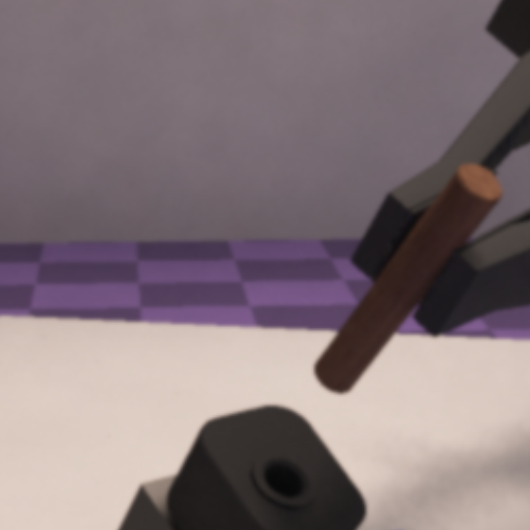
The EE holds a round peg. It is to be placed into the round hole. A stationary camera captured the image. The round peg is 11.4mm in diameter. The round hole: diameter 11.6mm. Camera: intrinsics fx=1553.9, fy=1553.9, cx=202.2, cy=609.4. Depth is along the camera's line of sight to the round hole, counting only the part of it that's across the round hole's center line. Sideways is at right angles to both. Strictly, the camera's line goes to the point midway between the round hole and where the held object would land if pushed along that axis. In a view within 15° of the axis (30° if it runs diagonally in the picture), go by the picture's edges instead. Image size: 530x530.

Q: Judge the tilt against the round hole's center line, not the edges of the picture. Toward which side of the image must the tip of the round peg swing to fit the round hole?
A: Right
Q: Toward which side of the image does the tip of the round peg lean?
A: Left
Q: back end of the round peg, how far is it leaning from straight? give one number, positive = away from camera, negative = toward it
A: -2°
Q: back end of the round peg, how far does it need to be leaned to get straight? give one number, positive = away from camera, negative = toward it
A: +2°
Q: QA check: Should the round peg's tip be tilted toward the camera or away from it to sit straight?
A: The tip should be tilted 2° toward the camera.
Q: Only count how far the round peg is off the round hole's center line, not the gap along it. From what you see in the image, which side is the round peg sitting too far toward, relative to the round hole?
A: The left
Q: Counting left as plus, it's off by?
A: 3.1 mm
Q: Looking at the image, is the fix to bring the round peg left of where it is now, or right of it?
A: The fix is to bring it right.
